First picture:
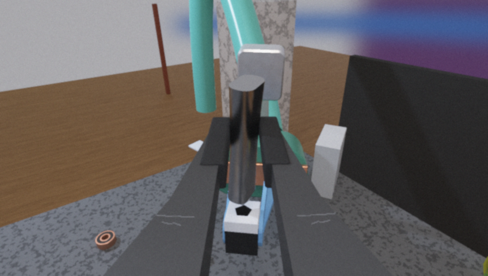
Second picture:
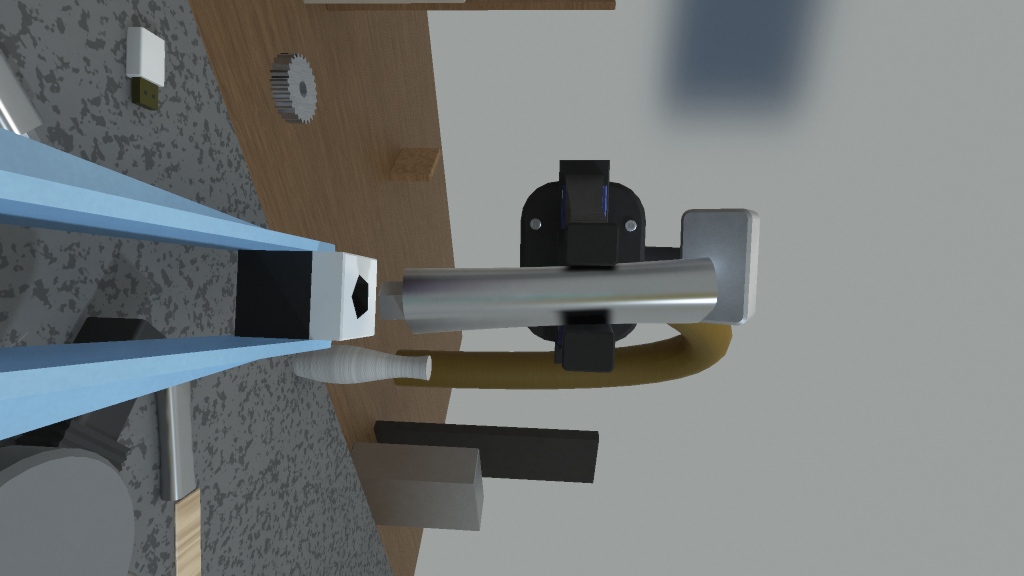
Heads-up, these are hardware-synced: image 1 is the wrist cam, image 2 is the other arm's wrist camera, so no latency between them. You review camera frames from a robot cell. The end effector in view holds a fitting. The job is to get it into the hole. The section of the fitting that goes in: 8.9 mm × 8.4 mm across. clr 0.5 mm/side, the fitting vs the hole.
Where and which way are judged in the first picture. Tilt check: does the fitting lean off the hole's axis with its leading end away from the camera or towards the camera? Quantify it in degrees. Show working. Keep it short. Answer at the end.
If it were straight, the fitting would be seen about 52° from end-on
It's seen about 43° from end-on
Its rear end leans 52 - 43 = 9° towards the camera, so its leading end points away from the camera
Answer: 9° away
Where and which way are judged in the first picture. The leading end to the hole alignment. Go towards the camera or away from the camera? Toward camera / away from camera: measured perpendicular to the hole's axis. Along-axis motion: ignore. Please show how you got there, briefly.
The first picture: leading end at (241, 199), hole at (243, 210)
The second picture: leading end at (382, 303), hole at (361, 296)
Let g be the gap along the axis, d the offset away from the first picture's camera, and s the offset to the right in the first picture
s ≈ -0.9 mm
In the first picture it looks 6.2 mm out along the axis: 0.76 g + 0.65 d = 6.2
In the second picture it looks 4.6 mm out along the axis: 0.93 g - 0.37 d - 0.05 s = 4.6
Solving: g = 5.9 mm, d = 2.6 mm
Answer: towards
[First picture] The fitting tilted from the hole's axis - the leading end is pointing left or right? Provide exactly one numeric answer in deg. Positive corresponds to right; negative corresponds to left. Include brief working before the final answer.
Leading end at (241, 199)
50 mm back along its center line: (245, 124)
If it were straight, that would be at (240, 117)
The difference has a component of 5.0 px right
At about 2.08 px/mm, that's 5.0 / 2.08 = 2.4 mm
Its rear end leans asin(2.4 / 50) = 3° that way, so its leading end points left
Answer: -3
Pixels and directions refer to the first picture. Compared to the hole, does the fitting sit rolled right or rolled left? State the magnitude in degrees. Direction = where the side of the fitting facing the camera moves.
19° left
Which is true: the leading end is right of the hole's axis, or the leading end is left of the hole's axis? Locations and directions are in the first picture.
left
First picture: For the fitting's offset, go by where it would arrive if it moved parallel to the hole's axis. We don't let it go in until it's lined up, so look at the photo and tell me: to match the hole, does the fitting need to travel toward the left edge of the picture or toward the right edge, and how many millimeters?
Toward the right edge, 0.9 mm
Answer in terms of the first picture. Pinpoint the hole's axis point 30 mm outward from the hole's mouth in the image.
(242, 165)
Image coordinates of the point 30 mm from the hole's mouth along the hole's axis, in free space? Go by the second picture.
(492, 301)
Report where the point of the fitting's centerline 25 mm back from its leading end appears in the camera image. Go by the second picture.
(495, 298)
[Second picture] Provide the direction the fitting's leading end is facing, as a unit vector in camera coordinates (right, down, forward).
[-1.00, 0.04, -0.02]
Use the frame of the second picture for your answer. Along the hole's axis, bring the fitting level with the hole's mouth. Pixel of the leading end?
(356, 302)
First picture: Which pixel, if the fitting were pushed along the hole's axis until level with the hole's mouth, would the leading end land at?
(241, 207)
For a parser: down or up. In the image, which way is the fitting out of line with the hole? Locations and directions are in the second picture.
down
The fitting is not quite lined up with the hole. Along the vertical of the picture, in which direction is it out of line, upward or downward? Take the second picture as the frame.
Downward
